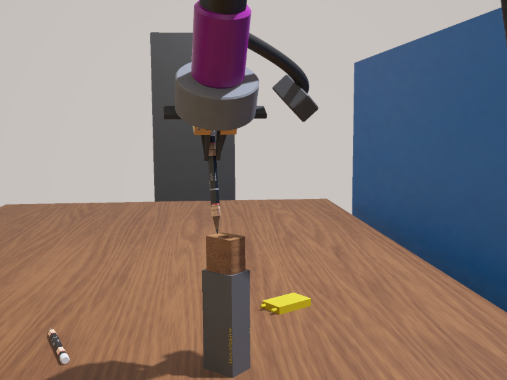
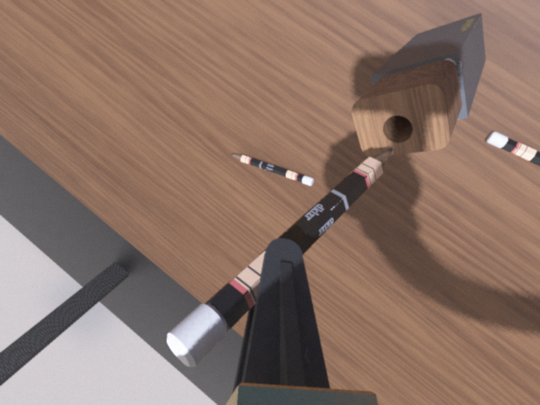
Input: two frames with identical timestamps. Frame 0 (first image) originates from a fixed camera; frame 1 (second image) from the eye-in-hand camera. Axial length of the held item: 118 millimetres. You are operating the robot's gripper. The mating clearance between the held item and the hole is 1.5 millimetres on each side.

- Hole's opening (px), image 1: [223, 236]
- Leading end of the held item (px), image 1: [217, 233]
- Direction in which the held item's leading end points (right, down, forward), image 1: [0.07, 1.00, 0.00]
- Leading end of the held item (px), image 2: [391, 149]
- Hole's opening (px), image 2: [397, 129]
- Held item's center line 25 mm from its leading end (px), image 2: [366, 173]
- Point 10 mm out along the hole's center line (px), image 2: [391, 138]
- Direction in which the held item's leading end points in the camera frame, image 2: [0.62, -0.49, 0.61]
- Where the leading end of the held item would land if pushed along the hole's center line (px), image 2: [394, 145]
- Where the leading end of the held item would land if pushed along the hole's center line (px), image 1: [217, 237]

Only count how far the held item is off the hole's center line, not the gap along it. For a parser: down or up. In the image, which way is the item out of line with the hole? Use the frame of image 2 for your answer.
down

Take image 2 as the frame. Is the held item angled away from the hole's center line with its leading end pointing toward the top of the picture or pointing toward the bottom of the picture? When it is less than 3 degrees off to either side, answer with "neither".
neither

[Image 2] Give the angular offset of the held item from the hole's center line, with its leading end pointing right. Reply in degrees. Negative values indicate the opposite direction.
8

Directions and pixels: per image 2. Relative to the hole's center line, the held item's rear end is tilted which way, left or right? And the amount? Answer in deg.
8 degrees left
